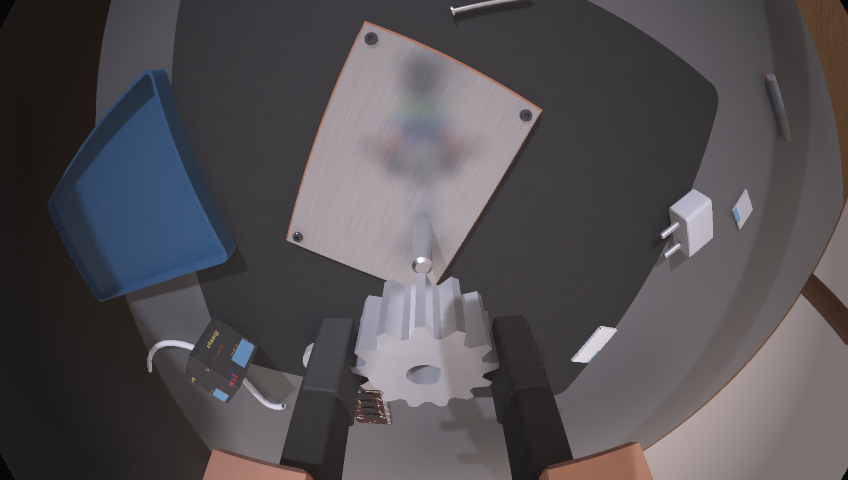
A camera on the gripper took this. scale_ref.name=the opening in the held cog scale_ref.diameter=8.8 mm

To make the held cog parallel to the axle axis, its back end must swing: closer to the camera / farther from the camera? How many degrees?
Closer, 1.5 degrees
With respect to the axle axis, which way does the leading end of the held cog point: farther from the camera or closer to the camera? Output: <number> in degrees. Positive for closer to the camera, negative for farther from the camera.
1.5
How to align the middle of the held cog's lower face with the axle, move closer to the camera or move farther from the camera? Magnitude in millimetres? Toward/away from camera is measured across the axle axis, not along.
Farther, 7.5 mm
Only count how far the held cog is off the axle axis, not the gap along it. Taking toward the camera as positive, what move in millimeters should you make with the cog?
-7.5 mm
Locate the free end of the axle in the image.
(422, 268)
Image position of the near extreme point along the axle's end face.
(422, 262)
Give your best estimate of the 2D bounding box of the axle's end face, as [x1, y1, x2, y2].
[415, 262, 429, 273]
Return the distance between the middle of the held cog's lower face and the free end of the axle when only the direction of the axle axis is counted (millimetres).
36.5 mm
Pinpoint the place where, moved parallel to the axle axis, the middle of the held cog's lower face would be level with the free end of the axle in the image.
(423, 251)
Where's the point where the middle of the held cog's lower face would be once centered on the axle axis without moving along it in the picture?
(423, 340)
